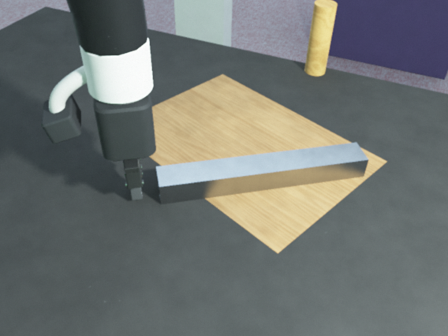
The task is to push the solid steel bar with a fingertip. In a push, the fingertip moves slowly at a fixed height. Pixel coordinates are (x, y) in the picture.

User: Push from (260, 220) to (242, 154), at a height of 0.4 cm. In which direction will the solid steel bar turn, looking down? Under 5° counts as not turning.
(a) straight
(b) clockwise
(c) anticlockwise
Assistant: b
